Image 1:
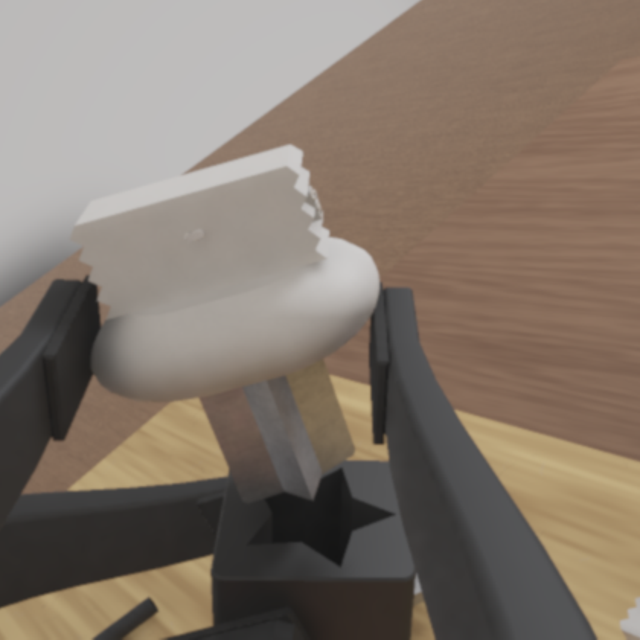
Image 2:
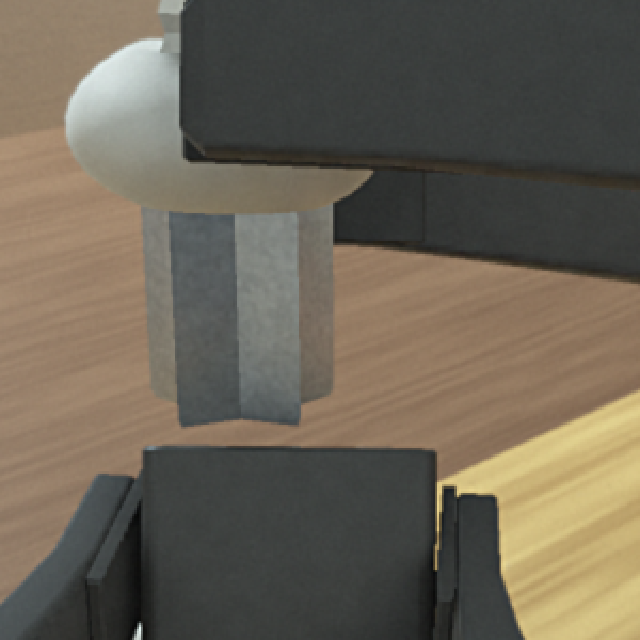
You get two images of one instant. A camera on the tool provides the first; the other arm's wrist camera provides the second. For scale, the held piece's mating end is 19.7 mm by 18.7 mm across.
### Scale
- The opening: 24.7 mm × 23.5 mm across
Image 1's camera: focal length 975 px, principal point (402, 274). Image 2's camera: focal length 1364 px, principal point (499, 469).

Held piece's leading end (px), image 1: (296, 469)
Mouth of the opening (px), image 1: (316, 513)
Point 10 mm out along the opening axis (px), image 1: (317, 462)
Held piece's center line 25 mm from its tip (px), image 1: (246, 341)
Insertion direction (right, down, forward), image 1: [-0.05, 0.90, 0.43]
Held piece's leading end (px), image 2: (242, 404)
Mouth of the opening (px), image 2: (293, 446)
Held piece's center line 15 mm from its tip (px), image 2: (238, 265)
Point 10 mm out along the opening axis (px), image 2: (294, 356)
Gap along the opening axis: 5 mm
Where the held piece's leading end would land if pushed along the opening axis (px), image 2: (242, 446)
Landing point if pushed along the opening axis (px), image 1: (296, 491)
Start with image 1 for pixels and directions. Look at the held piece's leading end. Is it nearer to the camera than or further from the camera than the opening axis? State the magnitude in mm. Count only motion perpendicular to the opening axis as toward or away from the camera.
6 mm further
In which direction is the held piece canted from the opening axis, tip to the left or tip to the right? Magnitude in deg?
18 degrees right
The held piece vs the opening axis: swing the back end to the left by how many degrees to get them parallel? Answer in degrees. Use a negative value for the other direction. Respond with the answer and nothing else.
-18
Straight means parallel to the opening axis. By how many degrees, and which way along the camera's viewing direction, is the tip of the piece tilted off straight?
2° toward the camera
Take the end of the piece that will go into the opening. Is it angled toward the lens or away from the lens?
Toward the lens
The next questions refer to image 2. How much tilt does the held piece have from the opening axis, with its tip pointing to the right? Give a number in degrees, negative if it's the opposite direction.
2
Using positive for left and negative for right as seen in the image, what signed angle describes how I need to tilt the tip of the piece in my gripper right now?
2°
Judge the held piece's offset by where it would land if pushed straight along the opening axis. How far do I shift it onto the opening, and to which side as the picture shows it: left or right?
5 mm to the right
